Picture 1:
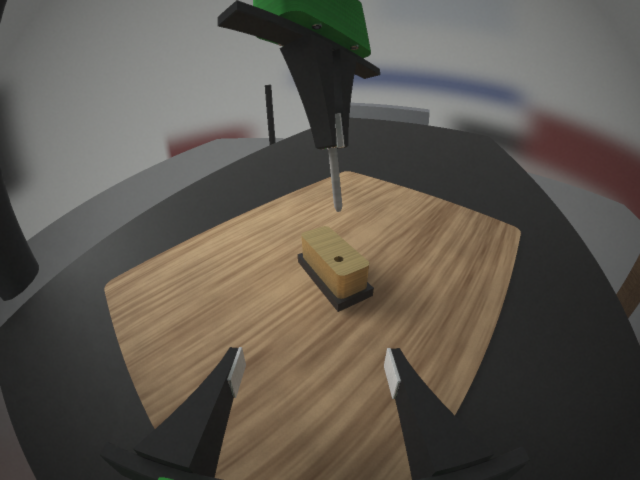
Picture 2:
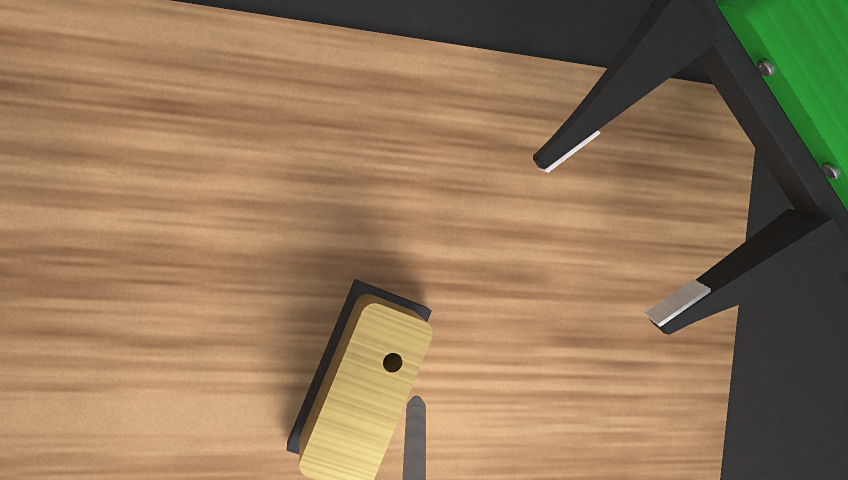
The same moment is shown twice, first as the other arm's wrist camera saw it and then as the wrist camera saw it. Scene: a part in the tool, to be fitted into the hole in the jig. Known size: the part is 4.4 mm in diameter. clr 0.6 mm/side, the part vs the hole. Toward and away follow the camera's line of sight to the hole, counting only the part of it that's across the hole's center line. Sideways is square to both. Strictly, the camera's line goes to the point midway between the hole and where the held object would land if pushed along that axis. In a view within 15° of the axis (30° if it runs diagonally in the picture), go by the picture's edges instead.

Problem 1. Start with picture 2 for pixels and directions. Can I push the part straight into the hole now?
Not yet. Tilt the part's rear end 18° right and 8° towards the camera, pivoting on its leading end. Then guide it straight in.

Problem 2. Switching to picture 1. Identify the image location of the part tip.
(338, 211)

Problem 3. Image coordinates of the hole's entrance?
(338, 259)

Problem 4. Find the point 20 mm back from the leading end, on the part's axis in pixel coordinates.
(335, 173)

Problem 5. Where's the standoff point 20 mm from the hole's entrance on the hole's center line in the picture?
(339, 230)

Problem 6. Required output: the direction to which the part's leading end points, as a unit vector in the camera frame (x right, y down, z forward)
[0.10, 0.96, 0.24]

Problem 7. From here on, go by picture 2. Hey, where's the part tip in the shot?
(416, 400)

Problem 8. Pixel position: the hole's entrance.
(392, 362)

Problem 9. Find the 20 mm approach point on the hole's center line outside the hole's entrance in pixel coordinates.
(405, 384)

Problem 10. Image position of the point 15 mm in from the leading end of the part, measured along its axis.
(415, 443)

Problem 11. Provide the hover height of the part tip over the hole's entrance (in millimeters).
31.7

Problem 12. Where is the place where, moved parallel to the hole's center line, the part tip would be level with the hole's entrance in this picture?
(394, 363)

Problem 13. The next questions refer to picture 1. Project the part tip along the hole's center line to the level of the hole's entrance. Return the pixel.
(338, 259)

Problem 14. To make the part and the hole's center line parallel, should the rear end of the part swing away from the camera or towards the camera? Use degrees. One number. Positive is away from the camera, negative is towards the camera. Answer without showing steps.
-19

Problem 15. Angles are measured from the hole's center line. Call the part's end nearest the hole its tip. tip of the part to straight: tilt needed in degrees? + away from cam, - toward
+19°

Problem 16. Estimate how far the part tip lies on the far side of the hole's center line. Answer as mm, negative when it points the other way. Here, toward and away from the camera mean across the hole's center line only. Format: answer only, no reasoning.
-0.3
